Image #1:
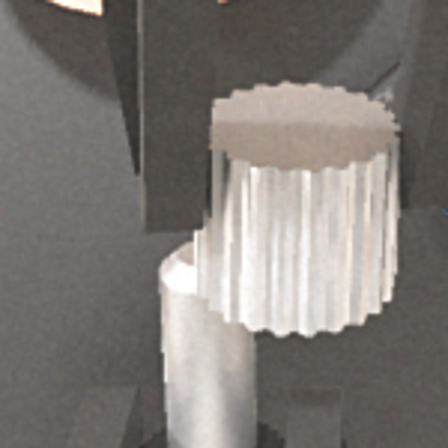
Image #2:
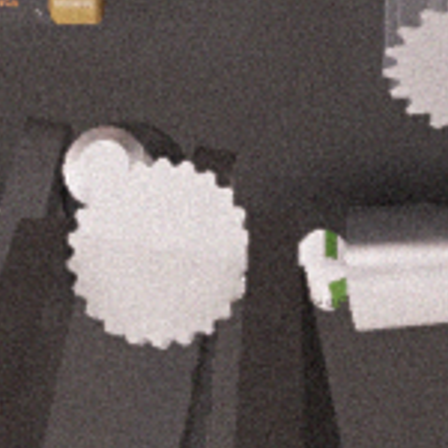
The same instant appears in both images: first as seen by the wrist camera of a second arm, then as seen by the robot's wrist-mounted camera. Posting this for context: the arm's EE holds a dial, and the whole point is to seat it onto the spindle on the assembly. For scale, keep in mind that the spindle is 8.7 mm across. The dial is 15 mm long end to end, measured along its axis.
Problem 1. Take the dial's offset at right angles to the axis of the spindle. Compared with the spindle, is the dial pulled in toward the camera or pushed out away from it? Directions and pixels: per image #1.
Pulled in
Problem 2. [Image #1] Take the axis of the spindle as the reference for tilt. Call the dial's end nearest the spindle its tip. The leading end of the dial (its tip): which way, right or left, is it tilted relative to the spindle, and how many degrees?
Left, 2°
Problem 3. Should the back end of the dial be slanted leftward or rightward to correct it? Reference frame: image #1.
It should be slanted leftward.
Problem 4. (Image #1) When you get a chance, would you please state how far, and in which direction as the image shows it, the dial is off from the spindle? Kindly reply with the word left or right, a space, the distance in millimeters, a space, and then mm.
right 8.1 mm
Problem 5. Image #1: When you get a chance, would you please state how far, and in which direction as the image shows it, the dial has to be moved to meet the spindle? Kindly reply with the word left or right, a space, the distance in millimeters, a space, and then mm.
left 8.1 mm
